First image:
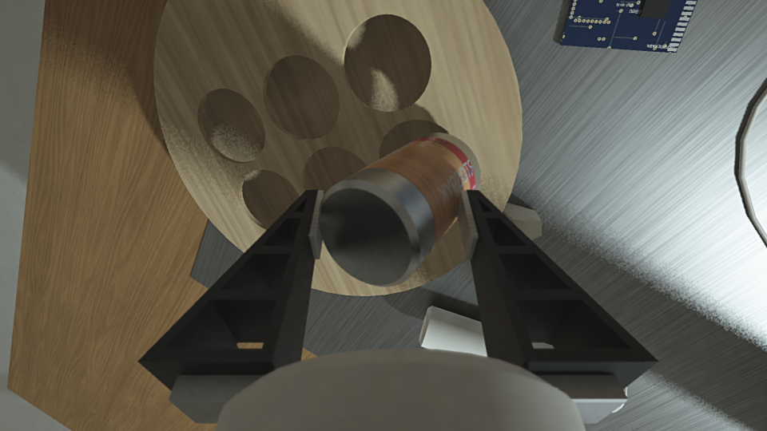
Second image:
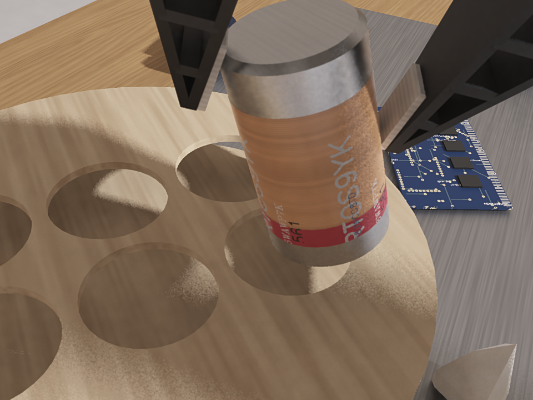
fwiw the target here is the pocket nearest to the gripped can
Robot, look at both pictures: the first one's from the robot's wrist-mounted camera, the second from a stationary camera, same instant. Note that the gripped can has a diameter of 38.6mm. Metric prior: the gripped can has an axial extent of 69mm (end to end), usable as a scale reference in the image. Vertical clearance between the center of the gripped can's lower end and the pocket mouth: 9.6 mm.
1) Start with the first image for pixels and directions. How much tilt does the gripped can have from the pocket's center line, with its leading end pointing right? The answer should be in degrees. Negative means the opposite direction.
14
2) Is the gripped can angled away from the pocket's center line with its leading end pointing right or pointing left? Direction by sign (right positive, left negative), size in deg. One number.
14
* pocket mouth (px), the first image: (418, 161)
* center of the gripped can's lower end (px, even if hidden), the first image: (441, 172)
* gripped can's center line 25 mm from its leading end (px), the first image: (419, 190)
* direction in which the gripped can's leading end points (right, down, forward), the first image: [0.49, -0.38, 0.78]
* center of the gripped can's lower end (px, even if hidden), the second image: (329, 226)
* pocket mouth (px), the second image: (288, 246)
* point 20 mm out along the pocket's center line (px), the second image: (292, 200)
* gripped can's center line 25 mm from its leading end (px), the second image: (316, 165)
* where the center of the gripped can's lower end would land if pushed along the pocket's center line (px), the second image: (325, 247)
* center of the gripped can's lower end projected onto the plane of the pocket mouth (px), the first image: (443, 165)
